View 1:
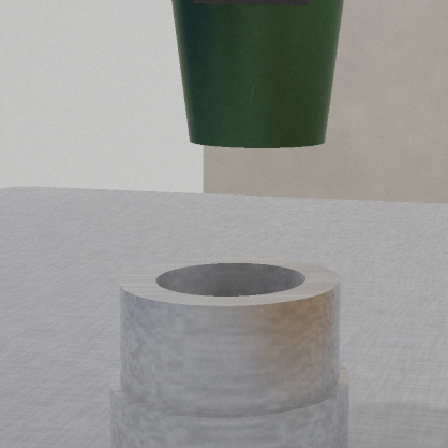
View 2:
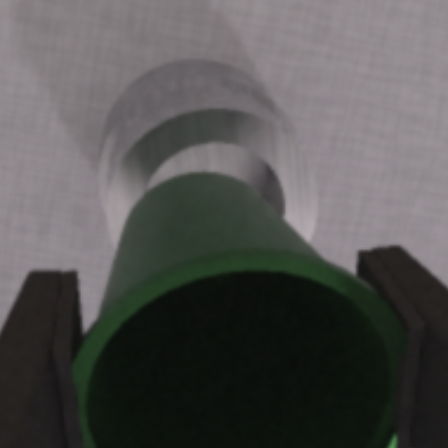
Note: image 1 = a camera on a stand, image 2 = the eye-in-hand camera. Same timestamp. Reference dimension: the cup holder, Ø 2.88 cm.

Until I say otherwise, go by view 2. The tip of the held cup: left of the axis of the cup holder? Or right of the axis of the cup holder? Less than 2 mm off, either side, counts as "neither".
left
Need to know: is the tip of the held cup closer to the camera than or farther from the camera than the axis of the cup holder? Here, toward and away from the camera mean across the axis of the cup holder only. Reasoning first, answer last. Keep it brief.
View 2: tip at (200,247), cup holder at (214,212)
View 1: tip at (257,141), cup holder at (231,278)
Let g be the gap along the axis, d the offset away from view 2's camera, and s the offset to the right in view 2
s ≈ -4.1 mm
In view 2 it looks 4.8 mm out along the axis: 0.39 g + 0.92 d + 0.03 s = 4.8
In view 1 it looks 26.8 mm out along the axis: 0.97 g - 0.04 d - 0.22 s = 26.8
Solving: g = 26.5 mm, d = -5.9 mm
Answer: closer
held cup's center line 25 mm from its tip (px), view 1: (258,12)
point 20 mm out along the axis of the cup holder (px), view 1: (231,176)
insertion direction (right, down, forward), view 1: [-0.02, 0.99, 0.13]
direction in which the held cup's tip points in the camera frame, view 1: [-0.02, 0.99, 0.13]
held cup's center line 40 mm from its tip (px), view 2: (236,384)
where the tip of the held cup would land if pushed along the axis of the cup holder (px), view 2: (186,191)
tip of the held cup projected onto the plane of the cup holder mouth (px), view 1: (257,272)
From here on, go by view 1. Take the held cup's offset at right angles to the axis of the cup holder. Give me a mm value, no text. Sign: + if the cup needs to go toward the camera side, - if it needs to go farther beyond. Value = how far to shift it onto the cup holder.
5.0
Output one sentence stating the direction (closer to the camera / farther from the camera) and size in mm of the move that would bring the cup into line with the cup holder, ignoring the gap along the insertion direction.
Move it 5.0 mm closer to the camera.
